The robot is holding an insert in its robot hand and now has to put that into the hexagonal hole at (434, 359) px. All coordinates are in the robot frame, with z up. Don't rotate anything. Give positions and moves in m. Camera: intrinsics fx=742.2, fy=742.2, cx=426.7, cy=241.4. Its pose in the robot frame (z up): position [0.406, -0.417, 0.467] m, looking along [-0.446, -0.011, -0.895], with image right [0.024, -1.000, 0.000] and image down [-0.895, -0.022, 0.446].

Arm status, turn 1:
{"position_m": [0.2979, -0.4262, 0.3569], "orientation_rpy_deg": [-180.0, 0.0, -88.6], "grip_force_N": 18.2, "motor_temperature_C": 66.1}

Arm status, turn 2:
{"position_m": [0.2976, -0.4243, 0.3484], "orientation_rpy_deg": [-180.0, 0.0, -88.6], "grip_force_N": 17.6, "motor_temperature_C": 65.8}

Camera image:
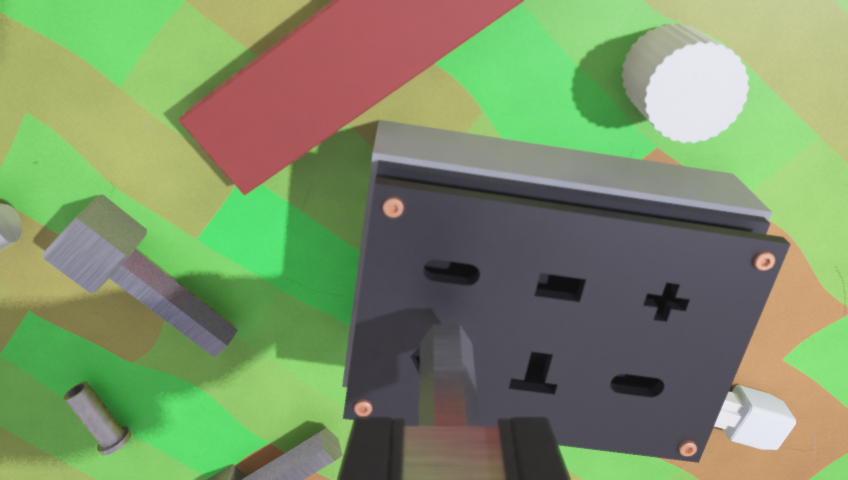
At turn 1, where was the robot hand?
[0.2979, -0.4262, 0.3569]
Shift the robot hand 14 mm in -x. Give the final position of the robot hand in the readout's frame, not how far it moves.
[0.2836, -0.4243, 0.3484]
